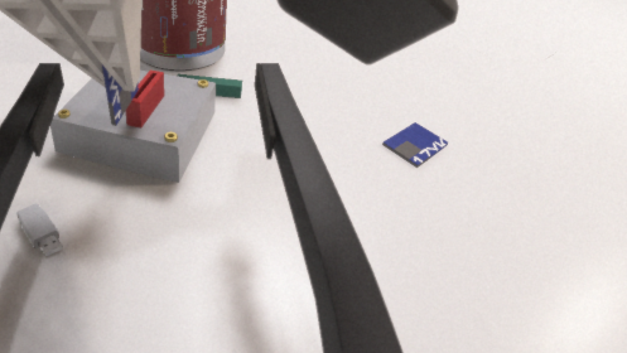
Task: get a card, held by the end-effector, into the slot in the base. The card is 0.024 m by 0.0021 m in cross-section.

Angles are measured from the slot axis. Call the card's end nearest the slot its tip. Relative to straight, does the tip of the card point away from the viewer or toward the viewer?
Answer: away
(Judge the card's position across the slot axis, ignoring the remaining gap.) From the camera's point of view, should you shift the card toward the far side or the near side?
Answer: The far side
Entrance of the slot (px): (145, 85)
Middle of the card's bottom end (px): (125, 106)
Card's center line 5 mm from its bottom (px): (124, 97)
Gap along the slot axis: 2.0 mm
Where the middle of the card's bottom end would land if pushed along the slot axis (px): (125, 110)
